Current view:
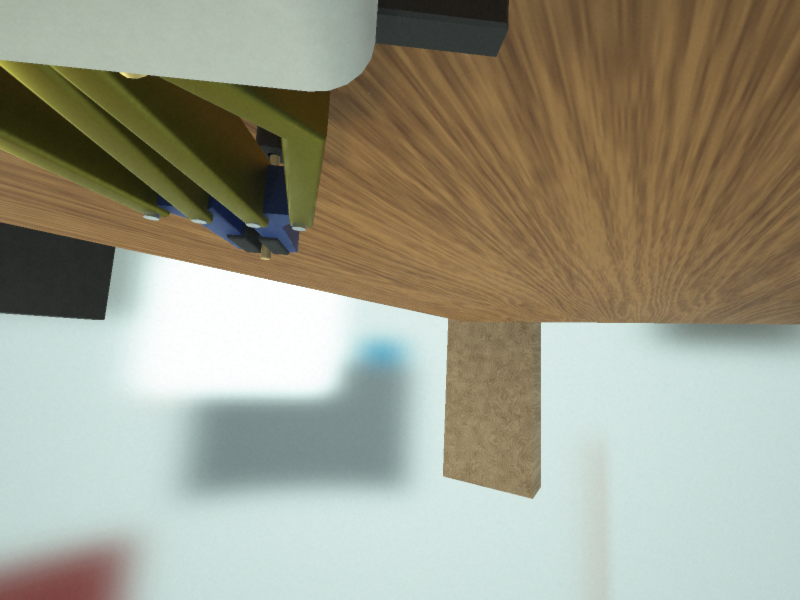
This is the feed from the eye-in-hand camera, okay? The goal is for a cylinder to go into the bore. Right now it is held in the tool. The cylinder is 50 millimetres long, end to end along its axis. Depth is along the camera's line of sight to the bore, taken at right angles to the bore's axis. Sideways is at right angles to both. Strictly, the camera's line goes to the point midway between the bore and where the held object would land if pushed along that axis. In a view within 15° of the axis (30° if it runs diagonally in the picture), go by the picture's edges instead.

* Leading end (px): (275, 156)
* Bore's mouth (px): (272, 155)
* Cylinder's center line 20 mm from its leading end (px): (271, 196)
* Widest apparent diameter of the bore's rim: 11 px
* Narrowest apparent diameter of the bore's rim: 5 px
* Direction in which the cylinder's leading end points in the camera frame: [0.05, -0.99, 0.12]
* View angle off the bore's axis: 64°
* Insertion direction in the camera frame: [0.05, -0.99, 0.12]
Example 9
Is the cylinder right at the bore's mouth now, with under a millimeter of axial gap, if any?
Yes
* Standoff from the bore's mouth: 0.2 mm
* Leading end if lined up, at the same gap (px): (272, 155)
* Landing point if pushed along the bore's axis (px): (275, 155)
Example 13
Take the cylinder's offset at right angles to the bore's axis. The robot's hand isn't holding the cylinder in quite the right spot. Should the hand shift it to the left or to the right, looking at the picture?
It should shift it to the left.
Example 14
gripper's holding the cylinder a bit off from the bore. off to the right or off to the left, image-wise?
to the right
